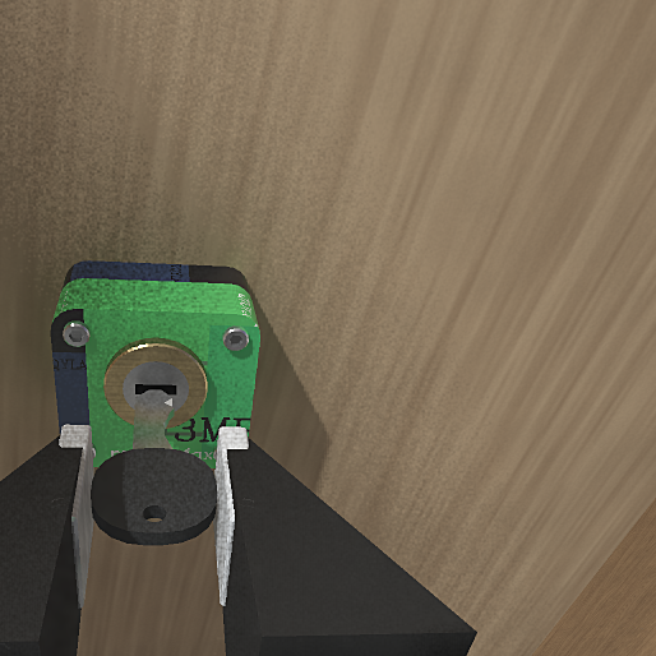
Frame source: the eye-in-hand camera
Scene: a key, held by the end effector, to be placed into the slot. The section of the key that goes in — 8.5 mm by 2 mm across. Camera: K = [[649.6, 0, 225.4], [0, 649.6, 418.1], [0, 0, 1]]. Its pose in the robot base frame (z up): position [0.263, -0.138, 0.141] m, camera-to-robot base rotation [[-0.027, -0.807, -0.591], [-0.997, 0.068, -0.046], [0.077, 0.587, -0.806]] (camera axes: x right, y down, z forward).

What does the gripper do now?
It's lined up and straight, so slide it straight in.
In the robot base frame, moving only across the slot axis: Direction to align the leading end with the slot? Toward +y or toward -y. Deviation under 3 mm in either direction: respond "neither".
neither
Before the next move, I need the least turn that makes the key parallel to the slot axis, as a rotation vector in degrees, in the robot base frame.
[0, 0, 0]
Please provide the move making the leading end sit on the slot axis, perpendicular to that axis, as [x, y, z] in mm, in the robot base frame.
[0.2, -0.1, 0.0]
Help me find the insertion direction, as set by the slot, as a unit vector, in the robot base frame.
[0.00, 0.00, -1.00]
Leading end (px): [155, 393]
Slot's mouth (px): [155, 389]
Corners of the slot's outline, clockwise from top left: [135, 384], [176, 385], [176, 395], [135, 394]
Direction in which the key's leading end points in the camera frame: [-0.08, -0.59, 0.80]
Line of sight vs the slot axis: 33°
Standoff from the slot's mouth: 1.3 mm
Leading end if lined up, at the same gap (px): [155, 393]
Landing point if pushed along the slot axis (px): [155, 390]
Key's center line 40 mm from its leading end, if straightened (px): [152, 525]
